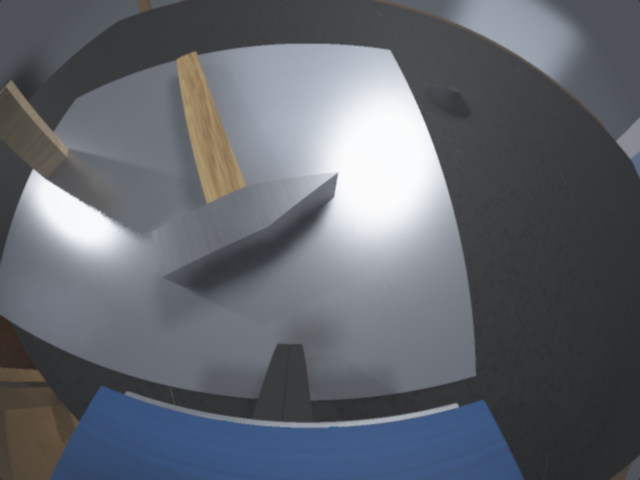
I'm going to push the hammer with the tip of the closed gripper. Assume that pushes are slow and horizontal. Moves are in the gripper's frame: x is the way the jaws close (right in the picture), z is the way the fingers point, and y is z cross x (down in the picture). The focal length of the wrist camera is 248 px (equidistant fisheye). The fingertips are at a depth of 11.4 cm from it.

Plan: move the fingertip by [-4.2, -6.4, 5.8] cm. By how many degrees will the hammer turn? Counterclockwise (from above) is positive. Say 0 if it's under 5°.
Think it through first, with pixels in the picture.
The push goes from [290, 352] to [227, 199].
In the picture, it goes mostly up.
The center of mass is at [226, 207]. Projected to the push's height, it's at [230, 213].
The push's line passes through the center of mass.
Pushing up, through the center of mass, slides it with almost no turn.
Answer: 0
